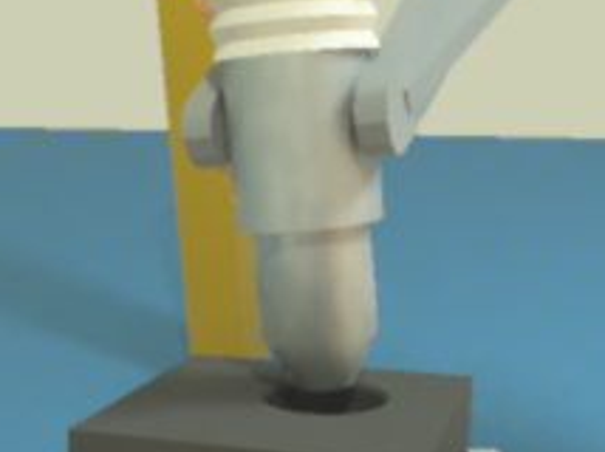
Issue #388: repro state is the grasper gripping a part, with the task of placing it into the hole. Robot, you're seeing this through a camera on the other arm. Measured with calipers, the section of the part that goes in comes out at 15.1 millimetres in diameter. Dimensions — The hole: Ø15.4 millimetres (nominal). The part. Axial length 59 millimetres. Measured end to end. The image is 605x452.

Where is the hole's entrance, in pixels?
x=324, y=396
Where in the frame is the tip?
x=323, y=383
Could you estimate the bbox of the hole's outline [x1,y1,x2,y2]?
[265, 380, 384, 413]
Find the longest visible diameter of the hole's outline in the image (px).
120
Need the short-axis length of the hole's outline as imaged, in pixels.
32
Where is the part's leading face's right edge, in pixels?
x=355, y=380
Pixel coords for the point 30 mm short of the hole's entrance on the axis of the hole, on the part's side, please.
x=328, y=159
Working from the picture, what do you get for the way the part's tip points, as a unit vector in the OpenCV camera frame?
[0.09, 0.98, 0.19]
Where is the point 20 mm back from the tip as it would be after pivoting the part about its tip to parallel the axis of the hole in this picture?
x=326, y=232
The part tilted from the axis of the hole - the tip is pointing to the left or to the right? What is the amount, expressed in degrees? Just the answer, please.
6 deg right
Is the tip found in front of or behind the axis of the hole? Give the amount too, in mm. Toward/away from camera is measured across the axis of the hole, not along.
4.3 mm behind
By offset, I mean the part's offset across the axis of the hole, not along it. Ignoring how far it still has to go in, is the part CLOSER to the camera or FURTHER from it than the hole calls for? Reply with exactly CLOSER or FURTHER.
FURTHER
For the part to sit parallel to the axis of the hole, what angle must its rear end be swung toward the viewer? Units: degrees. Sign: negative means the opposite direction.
1
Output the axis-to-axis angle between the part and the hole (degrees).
6
